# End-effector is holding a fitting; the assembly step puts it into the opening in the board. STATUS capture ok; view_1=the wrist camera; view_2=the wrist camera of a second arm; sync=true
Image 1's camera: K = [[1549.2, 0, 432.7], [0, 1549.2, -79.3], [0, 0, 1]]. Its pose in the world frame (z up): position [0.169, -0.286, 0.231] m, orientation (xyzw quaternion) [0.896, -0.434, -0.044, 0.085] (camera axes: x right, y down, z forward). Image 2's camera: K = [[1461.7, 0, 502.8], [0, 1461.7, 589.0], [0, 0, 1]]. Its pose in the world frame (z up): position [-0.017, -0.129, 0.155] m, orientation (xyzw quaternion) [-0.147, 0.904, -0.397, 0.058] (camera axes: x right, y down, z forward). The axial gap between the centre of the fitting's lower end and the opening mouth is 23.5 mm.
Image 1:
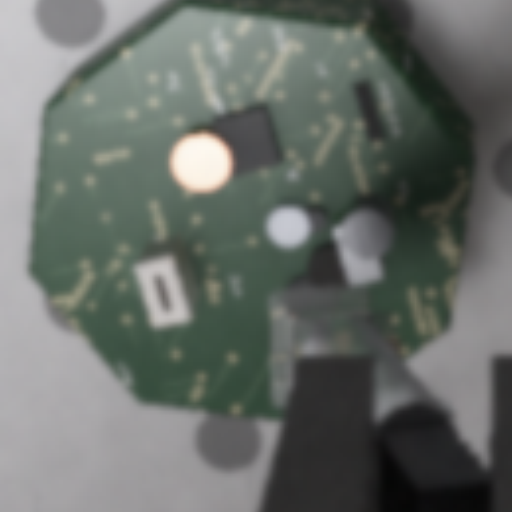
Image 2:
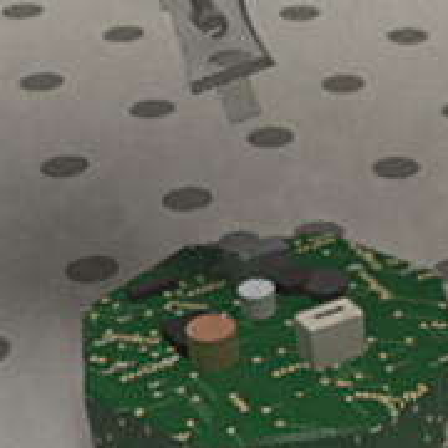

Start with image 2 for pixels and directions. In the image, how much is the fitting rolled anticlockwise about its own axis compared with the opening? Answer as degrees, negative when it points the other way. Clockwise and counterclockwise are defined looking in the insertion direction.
-15
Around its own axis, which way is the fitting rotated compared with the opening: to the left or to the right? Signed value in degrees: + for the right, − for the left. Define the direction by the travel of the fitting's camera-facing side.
-15
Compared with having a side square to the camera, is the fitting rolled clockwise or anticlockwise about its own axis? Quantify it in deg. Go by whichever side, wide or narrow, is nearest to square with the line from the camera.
Unclear from this view: probably between 18° clockwise and 14° anticlockwise. A closer look or another angle would help.
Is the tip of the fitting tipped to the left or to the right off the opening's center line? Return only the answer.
Right
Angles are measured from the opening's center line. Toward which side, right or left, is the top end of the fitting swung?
left
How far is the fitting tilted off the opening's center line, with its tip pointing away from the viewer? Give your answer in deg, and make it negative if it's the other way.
-12
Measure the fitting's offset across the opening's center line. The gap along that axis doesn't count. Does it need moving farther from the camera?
No.
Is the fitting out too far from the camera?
Yes
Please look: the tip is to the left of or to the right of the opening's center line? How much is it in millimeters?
Left, 10.1 mm
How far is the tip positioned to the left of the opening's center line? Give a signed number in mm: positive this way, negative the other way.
10.1
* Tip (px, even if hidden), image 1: (310, 330)
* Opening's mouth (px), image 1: (162, 293)
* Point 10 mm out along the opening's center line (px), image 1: (149, 325)
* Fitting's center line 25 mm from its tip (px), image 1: (349, 385)
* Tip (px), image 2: (246, 118)
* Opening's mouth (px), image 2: (328, 312)
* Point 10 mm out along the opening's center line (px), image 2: (324, 257)
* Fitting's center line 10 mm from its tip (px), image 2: (223, 55)
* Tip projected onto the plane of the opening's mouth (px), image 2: (261, 250)
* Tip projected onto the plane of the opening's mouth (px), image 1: (324, 254)
